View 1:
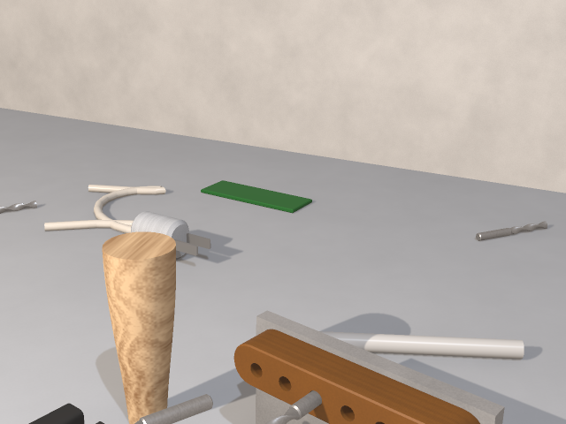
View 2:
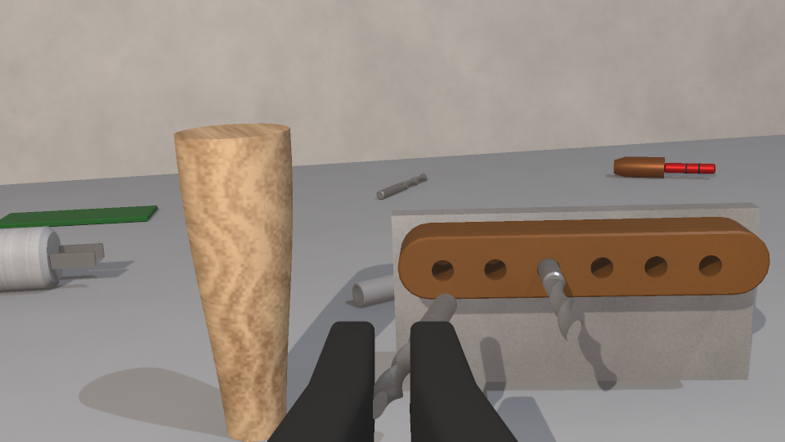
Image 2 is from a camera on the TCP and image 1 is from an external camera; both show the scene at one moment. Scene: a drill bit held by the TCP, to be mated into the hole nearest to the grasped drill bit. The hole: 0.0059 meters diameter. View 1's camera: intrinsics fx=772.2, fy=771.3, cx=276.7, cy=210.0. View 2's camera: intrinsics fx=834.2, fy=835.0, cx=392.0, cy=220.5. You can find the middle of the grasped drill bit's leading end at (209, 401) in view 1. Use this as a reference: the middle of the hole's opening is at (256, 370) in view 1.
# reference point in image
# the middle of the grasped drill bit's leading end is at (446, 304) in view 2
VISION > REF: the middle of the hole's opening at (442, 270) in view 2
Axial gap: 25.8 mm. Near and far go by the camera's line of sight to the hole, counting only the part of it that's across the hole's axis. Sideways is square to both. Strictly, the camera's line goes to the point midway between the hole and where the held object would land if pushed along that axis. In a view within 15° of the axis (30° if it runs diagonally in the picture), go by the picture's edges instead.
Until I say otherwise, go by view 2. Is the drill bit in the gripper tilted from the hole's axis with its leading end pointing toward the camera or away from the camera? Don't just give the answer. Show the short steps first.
Leading end at (446, 304)
50 mm back along its center line: (393, 383)
If it were straight, that would be at (446, 398)
The difference has a component of 12.1 px toward the camera
At about 5.16 px/mm, that's 12.1 / 5.16 = 2.3 mm
Its tail end leans asin(2.3 / 50) = 3° that way, so its leading end points away from the camera
Final answer: Away
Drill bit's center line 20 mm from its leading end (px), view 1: (159, 419)
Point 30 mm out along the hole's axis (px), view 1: (199, 405)
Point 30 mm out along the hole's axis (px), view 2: (442, 309)
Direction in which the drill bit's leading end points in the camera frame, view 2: [0.25, -0.19, 0.95]
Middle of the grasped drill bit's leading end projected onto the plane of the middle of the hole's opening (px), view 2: (446, 271)
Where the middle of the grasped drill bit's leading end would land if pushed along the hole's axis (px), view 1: (258, 371)

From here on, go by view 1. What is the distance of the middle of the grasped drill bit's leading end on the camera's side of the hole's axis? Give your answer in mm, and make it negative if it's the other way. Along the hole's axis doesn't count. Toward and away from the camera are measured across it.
0.5

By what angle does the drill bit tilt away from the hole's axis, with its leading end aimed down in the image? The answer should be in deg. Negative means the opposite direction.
10

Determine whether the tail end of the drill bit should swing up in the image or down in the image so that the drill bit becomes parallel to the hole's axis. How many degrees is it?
Down, 10°
